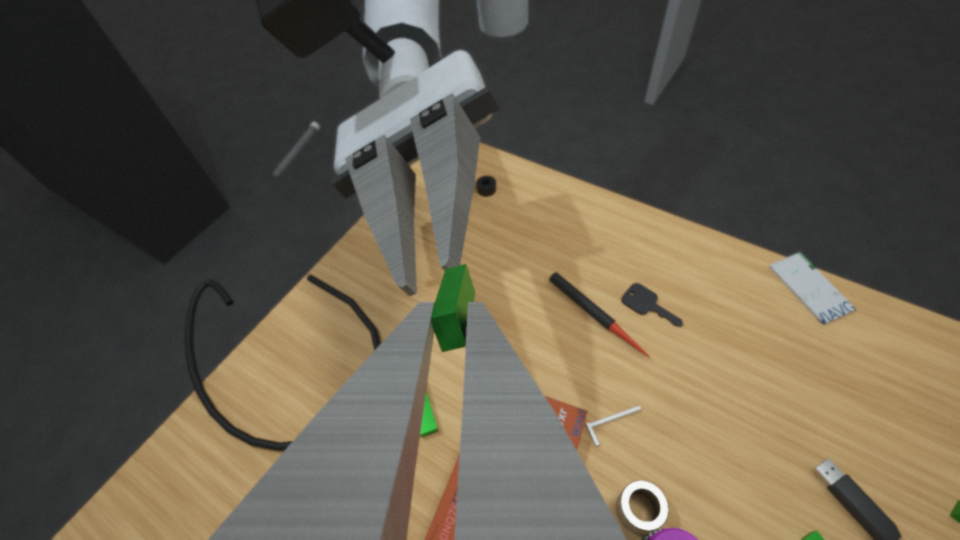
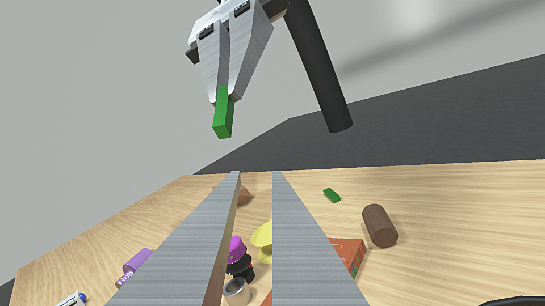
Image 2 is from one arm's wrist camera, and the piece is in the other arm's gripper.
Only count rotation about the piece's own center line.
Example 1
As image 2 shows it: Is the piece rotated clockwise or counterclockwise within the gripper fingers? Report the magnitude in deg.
Clockwise, 17°
